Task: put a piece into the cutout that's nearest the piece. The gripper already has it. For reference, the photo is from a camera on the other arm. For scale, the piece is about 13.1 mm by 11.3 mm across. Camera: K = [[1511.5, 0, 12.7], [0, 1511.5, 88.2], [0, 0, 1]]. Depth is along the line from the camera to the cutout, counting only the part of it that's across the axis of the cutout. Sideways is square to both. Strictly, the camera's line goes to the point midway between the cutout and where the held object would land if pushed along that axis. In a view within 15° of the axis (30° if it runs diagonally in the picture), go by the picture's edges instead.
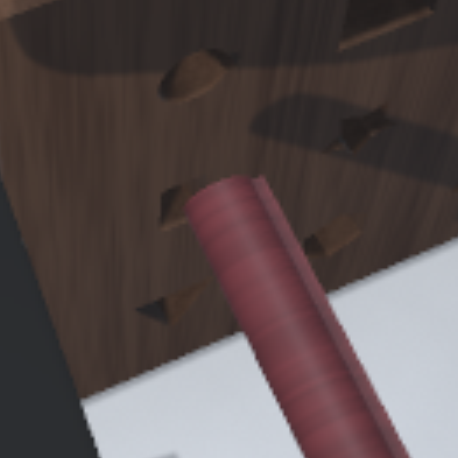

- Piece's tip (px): [217, 195]
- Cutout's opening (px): [193, 76]
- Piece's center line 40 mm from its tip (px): [339, 438]
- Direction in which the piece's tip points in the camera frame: [-0.37, -0.82, 0.44]
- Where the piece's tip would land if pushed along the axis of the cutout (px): [153, 91]

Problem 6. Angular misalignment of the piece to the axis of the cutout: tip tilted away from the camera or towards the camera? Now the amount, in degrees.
Towards, 6.2°

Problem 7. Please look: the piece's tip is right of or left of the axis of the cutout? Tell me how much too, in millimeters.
Left, 6.6 mm

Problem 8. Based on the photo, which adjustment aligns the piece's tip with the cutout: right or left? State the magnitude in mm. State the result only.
Right, 6.6 mm
